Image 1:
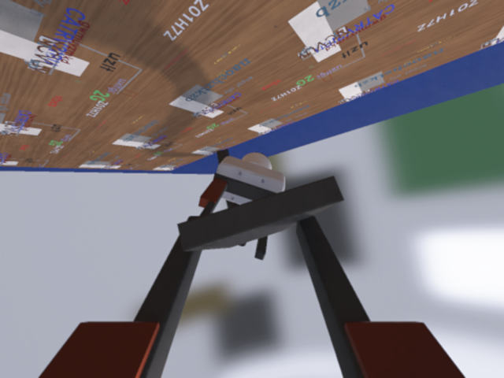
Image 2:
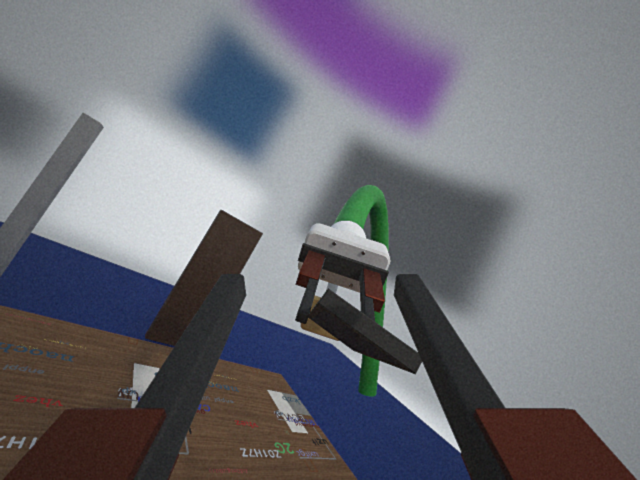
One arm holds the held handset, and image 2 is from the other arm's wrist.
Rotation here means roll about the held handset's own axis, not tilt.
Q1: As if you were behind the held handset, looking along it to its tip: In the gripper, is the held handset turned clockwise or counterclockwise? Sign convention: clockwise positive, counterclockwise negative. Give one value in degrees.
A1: -17

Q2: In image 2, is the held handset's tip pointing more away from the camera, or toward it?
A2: toward
